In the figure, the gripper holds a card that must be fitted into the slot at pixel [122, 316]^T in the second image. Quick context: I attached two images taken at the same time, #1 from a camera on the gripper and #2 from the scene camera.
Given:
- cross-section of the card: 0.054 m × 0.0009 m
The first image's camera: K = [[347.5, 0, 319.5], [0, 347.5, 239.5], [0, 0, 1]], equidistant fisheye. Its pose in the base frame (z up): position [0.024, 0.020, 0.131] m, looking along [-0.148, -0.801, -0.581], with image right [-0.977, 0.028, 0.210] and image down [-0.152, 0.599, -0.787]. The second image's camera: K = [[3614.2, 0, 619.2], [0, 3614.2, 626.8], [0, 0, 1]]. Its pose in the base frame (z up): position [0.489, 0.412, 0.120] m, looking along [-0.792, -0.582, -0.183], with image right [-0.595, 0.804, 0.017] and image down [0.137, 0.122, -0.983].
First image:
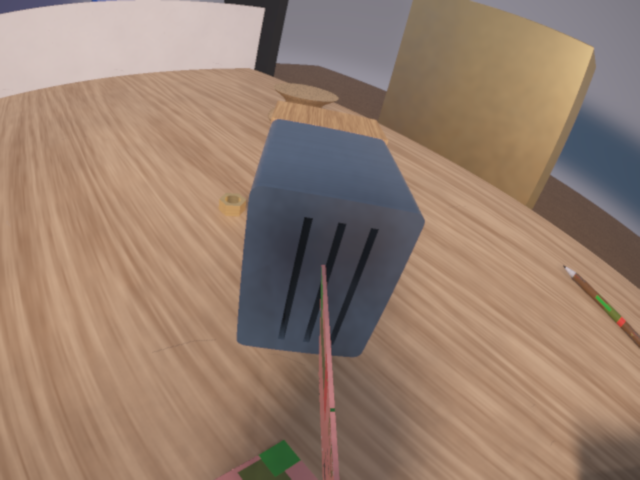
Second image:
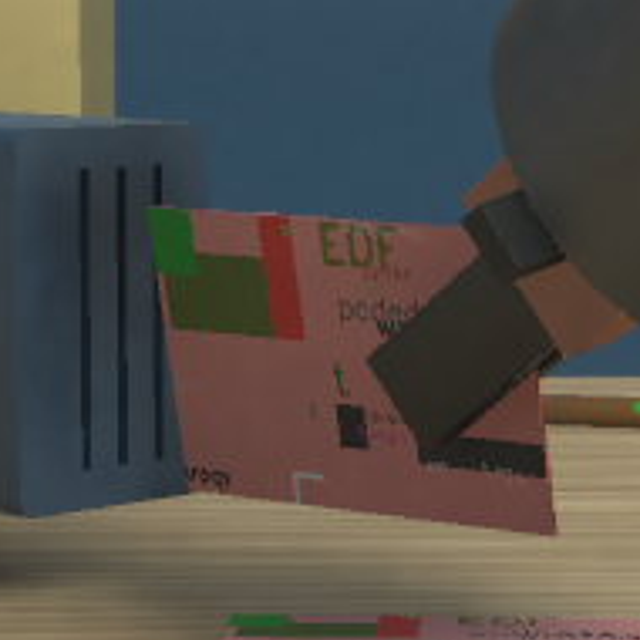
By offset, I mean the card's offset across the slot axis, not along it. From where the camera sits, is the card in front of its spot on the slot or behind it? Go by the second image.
behind

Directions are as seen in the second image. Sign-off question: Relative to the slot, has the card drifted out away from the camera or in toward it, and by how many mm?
Out away from the camera, 1.6 mm

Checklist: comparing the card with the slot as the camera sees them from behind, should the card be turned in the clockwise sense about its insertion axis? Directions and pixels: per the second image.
Yes

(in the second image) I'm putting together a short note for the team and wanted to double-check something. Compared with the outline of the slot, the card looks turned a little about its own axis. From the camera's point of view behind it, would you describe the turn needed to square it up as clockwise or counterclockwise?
Clockwise
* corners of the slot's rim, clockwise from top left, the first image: (338, 222), (346, 223), (309, 342), (302, 341)
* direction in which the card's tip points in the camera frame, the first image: [-0.03, -0.59, 0.80]
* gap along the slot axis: 11.1 mm
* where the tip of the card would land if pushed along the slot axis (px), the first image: (320, 303)
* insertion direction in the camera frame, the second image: [-0.80, -0.12, 0.58]
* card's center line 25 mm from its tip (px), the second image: (270, 360)
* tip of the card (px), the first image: (321, 329)
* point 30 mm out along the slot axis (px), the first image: (324, 371)
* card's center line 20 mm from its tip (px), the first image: (323, 384)
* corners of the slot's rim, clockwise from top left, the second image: (116, 166), (125, 165), (127, 464), (118, 465)
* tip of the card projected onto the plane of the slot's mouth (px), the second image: (125, 345)
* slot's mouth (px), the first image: (321, 292)
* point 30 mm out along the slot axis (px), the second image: (242, 328)
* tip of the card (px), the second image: (169, 350)
